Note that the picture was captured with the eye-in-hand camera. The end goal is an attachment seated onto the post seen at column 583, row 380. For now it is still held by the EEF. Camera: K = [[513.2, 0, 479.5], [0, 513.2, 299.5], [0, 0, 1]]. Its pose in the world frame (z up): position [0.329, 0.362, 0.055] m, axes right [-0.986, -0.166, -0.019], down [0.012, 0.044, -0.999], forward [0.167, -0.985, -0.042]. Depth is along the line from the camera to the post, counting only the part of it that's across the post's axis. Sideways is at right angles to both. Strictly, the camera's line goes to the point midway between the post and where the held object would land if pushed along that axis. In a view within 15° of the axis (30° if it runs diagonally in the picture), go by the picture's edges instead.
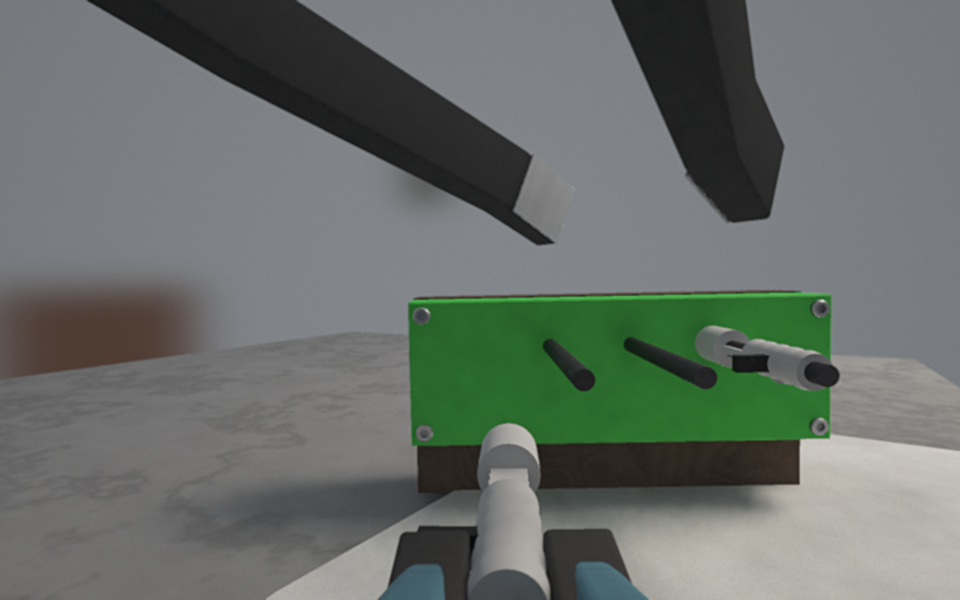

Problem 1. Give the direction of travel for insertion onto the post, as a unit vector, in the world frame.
[0.16, -0.99, 0.00]
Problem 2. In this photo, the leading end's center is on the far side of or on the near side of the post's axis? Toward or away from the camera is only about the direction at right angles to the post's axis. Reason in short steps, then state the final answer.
Leading end at (508, 450), post at (583, 380)
Gap along the axis ≈ 7.9 mm
Pushed straight on, it lands at (507, 440)
Its miss has a component of 22.4 px to the far side
Scale that way ≈ 3.82 px/mm
Offset = 22.4 / 3.82 = 5.9 mm
So: Far side
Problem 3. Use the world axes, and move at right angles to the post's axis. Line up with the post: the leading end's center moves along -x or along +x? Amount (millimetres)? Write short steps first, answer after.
Move right ≈ 24.6 mm, along [-0.90, -0.15, 0.41]
Move to the far side ≈ -5.9 mm, along [-0.40, -0.06, -0.91]
x: 24.6 × -0.9 + -5.9 × -0.4 = -19.8 mm
So: -x, 19.8 mm
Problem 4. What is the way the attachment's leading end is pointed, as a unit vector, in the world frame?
[0.11, -0.99, -0.02]
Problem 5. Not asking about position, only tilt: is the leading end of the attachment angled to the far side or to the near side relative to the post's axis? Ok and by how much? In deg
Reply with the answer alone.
Far side, 2°
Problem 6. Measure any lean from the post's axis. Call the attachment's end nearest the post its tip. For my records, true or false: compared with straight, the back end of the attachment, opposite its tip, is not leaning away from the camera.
True
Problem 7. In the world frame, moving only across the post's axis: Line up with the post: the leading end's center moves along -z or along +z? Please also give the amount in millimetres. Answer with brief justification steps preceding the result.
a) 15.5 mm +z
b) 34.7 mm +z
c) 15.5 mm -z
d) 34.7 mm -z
Move right ≈ 24.6 mm, along [-0.90, -0.15, 0.41]
Move to the far side ≈ -5.9 mm, along [-0.40, -0.06, -0.91]
z: 24.6 × 0.41 + -5.9 × -0.91 = 15.5 mm
So: a
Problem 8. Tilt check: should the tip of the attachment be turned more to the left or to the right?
left
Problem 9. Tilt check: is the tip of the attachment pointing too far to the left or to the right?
right
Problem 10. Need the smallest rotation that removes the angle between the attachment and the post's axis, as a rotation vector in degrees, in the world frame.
[-1, 0, 3]
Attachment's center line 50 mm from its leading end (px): (508, 557)
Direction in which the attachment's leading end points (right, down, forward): [0.06, -0.02, 1.00]
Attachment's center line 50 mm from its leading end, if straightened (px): (525, 564)
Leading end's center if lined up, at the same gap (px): (590, 386)
